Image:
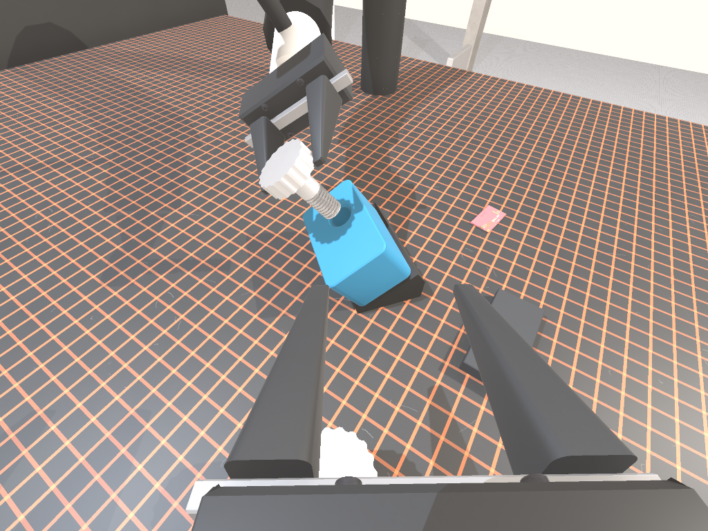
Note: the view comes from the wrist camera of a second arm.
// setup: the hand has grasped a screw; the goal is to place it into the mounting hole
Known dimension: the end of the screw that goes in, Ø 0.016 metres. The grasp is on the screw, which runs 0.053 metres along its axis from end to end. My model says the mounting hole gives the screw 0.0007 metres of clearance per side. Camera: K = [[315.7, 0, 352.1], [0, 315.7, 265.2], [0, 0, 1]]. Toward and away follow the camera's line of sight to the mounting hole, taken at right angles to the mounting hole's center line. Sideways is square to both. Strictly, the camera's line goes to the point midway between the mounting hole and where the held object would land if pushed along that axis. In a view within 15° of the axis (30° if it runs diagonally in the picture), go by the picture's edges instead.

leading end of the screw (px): (332, 210)
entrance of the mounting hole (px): (339, 215)
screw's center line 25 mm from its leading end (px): (310, 190)
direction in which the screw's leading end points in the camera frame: [0.59, 0.45, 0.67]
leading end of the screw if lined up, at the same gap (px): (332, 208)
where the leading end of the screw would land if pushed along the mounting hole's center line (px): (340, 217)

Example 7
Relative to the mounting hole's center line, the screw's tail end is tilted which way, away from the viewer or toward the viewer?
away

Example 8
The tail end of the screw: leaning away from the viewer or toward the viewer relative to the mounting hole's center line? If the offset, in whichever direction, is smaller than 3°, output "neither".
away

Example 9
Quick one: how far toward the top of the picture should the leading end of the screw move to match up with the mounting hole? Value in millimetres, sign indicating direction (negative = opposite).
+1.2

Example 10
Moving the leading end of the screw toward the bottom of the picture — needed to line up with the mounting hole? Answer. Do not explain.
no
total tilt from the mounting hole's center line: 7°
